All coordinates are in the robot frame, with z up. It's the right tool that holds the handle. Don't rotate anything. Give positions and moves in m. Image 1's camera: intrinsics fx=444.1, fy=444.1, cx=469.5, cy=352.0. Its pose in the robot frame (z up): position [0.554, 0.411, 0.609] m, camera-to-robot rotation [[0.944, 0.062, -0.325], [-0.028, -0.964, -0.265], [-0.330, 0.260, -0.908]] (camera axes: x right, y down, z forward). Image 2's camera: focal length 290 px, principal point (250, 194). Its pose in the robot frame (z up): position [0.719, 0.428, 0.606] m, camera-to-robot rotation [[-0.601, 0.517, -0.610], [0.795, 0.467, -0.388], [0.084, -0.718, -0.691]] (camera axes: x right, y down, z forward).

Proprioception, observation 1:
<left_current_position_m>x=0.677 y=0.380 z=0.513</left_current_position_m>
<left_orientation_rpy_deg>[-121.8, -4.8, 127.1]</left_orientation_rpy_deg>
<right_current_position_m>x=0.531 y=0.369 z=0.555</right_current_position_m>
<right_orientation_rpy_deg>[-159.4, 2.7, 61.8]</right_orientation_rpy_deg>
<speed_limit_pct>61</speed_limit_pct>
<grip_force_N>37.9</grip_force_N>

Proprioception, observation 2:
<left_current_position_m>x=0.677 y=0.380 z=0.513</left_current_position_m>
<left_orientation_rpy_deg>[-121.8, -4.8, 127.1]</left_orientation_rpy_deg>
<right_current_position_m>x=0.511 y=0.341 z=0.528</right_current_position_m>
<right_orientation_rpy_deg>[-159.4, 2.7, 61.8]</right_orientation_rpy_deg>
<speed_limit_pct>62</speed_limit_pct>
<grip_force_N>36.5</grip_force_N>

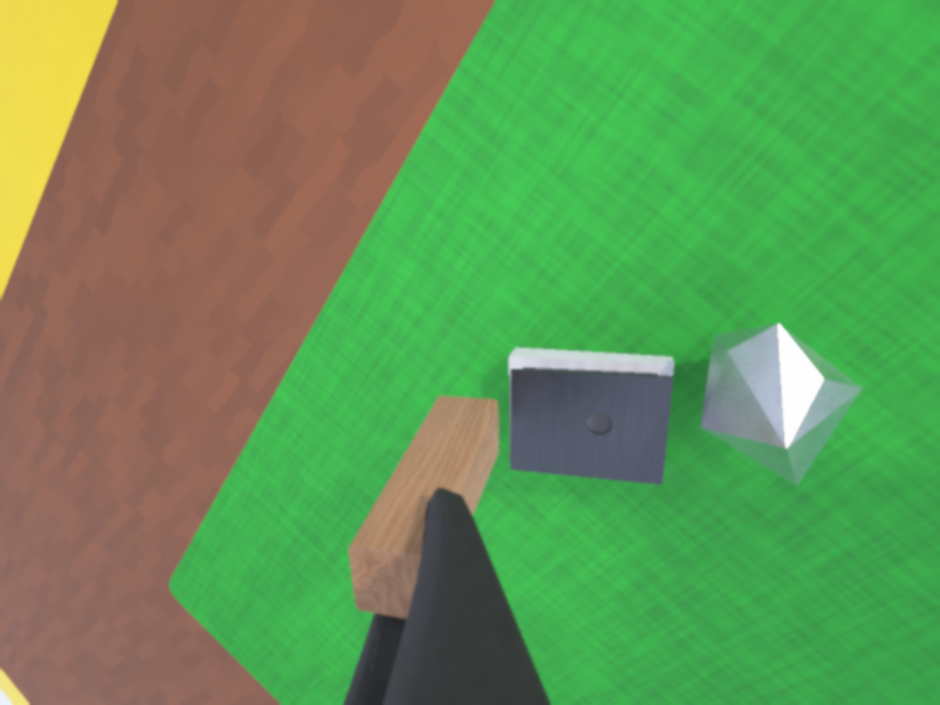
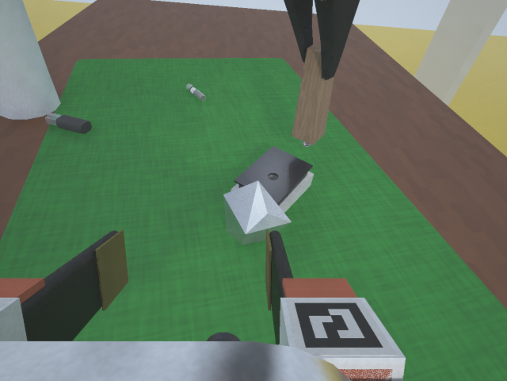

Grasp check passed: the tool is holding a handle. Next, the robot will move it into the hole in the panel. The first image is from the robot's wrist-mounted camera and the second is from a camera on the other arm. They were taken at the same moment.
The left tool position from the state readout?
x=0.677 y=0.380 z=0.513
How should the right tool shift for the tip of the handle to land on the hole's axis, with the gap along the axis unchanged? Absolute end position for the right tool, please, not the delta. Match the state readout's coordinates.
x=0.558 y=0.337 z=0.523
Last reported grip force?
36.5 N
